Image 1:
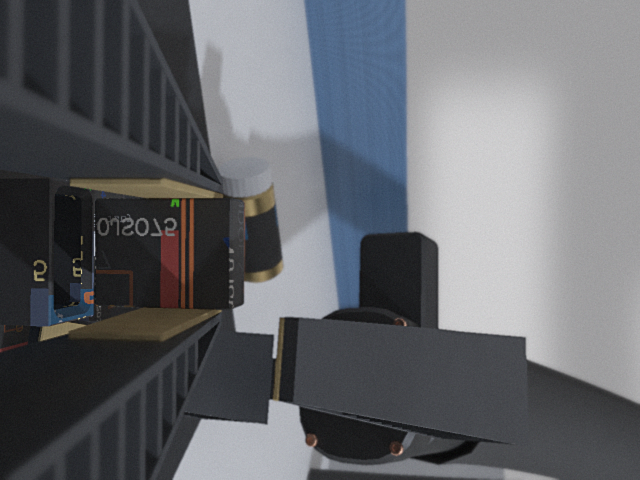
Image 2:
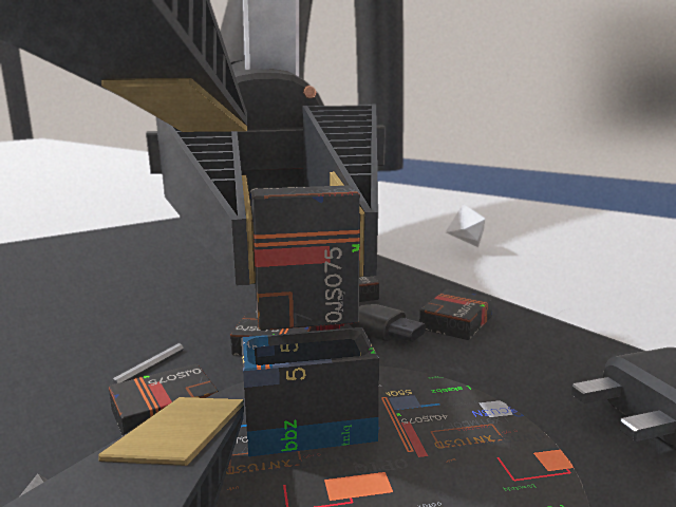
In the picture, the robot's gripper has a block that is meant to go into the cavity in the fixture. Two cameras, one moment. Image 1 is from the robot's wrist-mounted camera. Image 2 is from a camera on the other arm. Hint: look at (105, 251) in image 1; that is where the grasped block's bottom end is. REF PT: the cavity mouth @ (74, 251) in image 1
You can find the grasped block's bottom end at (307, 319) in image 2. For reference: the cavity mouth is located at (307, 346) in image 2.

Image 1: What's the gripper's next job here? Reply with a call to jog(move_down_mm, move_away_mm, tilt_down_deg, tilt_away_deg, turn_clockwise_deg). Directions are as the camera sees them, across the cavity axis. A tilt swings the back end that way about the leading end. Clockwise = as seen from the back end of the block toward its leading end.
jog(0.1, -0.5, 0, 0, 0)
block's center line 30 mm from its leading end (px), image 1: (231, 253)
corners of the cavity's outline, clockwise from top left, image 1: (59, 193), (88, 196), (87, 305), (58, 310)
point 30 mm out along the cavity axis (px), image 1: (198, 253)
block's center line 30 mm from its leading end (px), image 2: (304, 197)
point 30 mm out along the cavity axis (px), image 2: (304, 228)
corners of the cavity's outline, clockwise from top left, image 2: (253, 340), (353, 332), (363, 352), (255, 362)
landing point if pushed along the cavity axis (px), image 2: (307, 347)
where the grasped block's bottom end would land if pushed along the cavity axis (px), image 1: (75, 251)
